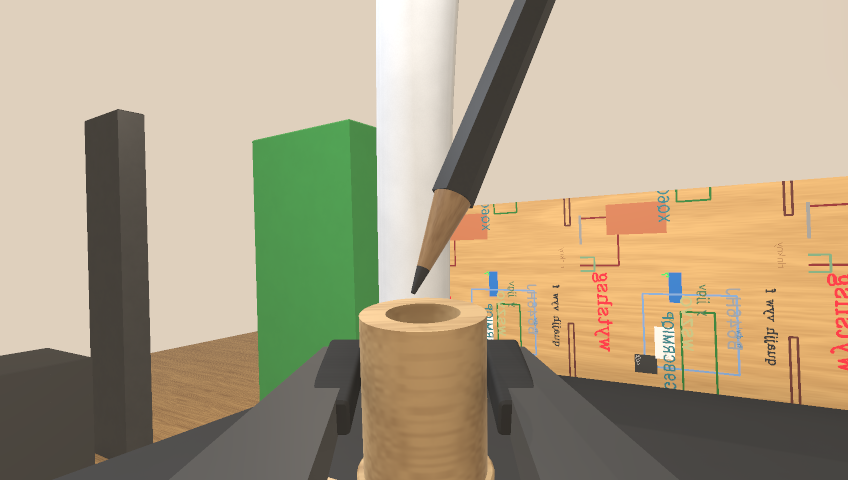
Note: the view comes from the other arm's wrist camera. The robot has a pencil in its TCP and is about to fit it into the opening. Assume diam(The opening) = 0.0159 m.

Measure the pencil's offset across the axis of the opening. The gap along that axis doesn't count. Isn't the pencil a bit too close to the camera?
Yes
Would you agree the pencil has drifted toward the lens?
Yes
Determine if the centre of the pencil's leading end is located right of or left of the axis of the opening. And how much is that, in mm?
left, 2 mm
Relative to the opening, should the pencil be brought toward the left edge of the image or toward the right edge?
It should be brought toward the right edge.
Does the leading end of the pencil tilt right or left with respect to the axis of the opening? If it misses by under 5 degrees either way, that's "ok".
left
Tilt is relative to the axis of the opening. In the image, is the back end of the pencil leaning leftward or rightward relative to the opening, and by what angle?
Rightward, 23°
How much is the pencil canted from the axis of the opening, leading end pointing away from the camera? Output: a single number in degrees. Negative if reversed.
-25
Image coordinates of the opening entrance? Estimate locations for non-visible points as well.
[422, 312]
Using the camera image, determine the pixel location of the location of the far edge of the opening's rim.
[422, 303]
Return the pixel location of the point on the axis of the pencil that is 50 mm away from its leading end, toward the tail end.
[493, 101]
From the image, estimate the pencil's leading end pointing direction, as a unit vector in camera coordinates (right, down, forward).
[-0.37, 0.88, -0.29]
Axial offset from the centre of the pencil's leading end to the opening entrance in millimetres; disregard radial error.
4 mm
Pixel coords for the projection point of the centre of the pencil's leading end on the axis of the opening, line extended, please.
[422, 291]
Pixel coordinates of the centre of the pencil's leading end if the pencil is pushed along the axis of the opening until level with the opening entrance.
[413, 314]
